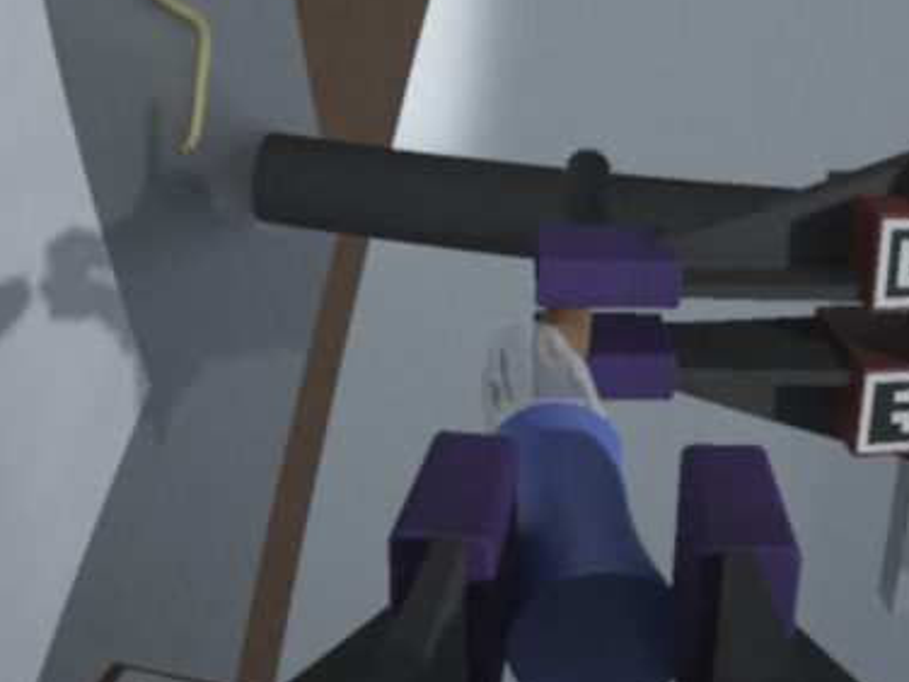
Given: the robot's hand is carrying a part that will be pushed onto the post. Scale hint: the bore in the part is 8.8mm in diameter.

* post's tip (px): (562, 346)
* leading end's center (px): (528, 358)
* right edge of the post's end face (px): (587, 351)
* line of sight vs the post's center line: 22.5 degrees
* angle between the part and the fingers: 10.8 degrees
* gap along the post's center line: 9.9 mm
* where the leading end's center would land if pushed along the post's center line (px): (533, 334)
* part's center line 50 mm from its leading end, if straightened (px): (490, 534)

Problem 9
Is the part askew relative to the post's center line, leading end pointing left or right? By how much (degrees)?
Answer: left, 9.7 degrees

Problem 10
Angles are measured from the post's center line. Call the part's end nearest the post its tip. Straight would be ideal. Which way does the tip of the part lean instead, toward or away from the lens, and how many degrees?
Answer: Away from the lens, 1.9°

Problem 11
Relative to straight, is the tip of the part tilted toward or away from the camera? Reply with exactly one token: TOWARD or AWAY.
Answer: AWAY

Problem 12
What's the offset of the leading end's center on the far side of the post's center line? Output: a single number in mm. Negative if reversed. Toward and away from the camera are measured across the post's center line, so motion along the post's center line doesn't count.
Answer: -1.2

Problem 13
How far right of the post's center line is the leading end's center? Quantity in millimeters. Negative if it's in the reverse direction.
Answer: -4.8

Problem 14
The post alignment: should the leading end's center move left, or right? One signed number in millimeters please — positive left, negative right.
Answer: -4.8
